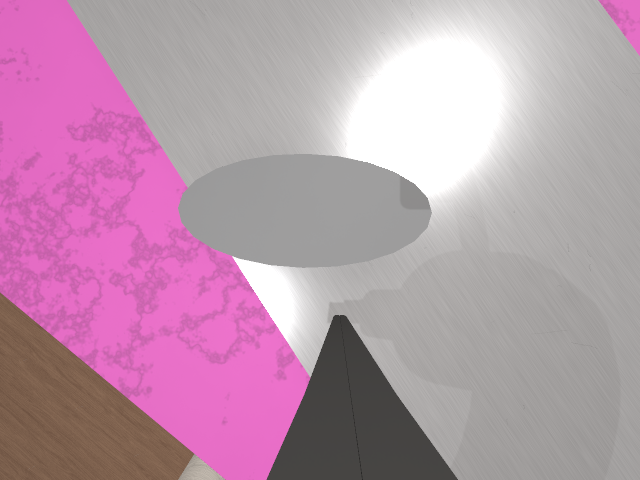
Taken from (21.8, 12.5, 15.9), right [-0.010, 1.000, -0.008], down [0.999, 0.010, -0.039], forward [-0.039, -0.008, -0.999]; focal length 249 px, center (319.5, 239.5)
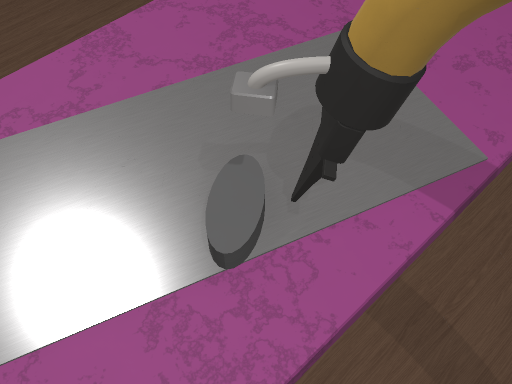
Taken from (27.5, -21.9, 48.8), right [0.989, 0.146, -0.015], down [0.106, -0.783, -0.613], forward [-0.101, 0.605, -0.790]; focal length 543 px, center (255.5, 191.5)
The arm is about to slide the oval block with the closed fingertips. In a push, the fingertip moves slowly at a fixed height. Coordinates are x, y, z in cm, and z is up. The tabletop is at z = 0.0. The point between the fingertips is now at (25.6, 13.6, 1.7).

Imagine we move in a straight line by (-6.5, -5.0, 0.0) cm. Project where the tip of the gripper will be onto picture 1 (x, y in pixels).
(252, 203)

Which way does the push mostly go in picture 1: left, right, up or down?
up

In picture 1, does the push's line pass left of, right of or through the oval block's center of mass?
Left of it

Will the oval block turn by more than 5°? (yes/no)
yes
